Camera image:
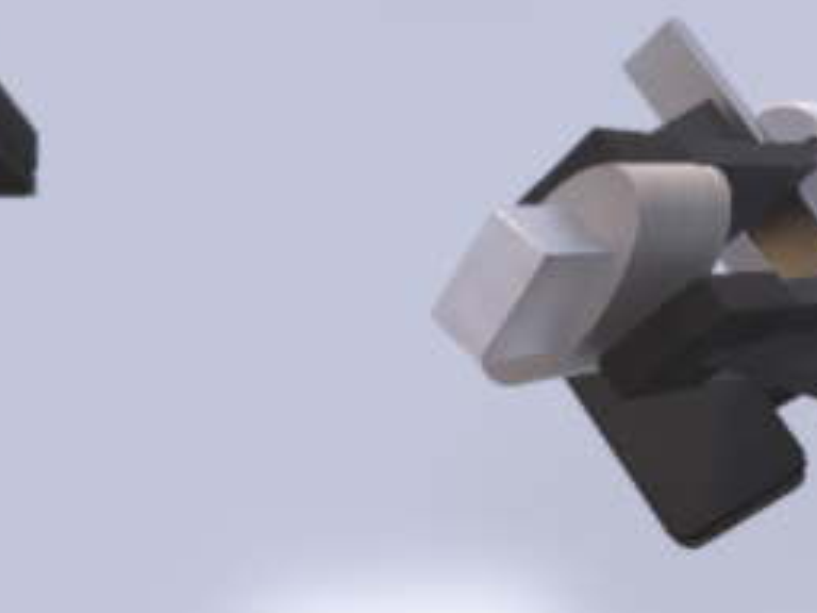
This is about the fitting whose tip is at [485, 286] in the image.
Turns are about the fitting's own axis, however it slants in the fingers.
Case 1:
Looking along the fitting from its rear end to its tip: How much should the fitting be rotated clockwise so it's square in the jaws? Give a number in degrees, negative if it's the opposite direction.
-14
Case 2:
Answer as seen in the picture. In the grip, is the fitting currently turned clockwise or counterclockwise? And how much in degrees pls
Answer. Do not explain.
14° counterclockwise
